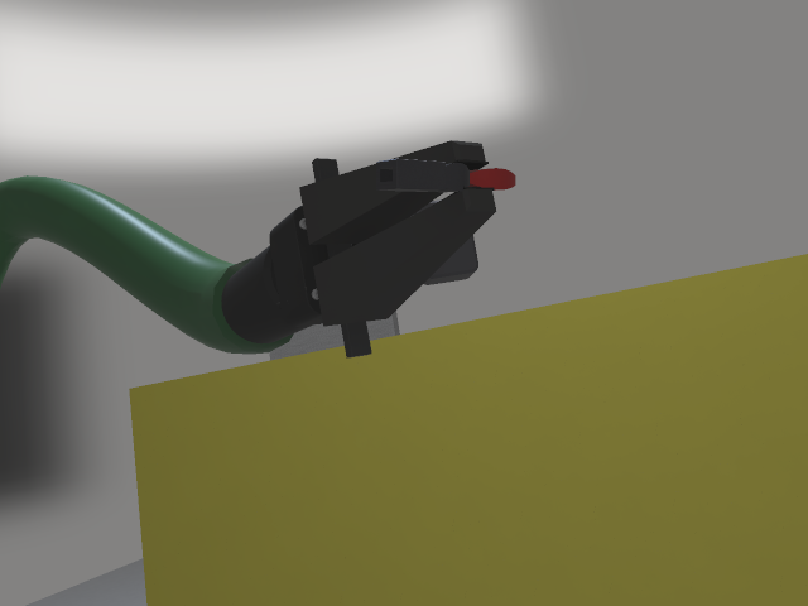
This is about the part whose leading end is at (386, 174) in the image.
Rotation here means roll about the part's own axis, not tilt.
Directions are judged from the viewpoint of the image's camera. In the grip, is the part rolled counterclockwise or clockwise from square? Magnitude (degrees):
clockwise, 19 degrees
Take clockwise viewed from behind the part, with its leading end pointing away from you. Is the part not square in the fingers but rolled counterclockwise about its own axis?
yes
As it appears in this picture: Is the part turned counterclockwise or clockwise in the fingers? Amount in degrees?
clockwise, 19 degrees
